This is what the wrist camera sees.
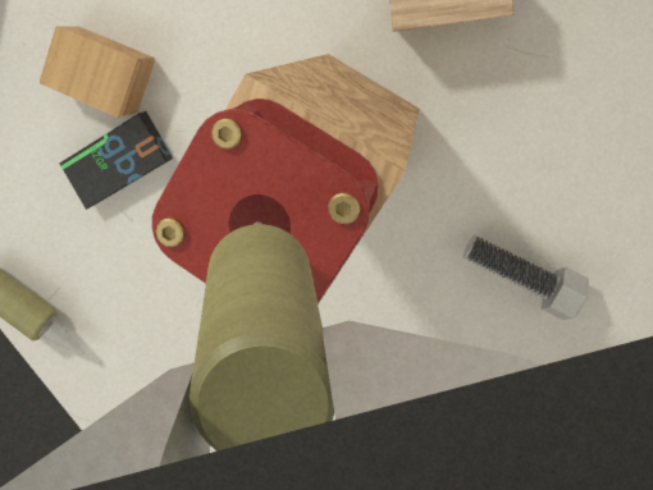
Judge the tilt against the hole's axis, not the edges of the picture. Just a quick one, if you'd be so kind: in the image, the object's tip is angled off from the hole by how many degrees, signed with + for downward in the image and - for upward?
-4°

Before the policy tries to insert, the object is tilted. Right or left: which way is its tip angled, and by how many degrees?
Left, 15 degrees

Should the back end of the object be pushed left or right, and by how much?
Left, 15°
